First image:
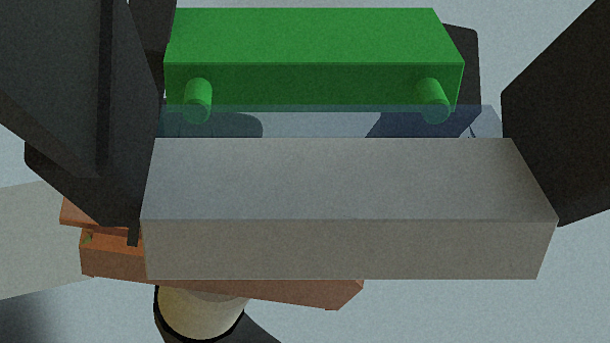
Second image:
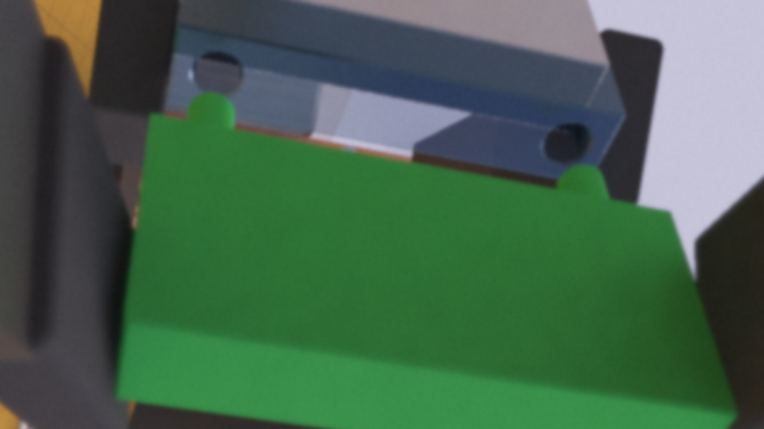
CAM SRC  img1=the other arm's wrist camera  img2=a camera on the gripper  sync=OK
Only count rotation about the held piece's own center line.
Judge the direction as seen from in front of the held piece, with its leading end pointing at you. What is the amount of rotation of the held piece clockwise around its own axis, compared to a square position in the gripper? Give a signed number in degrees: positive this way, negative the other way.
-11.6
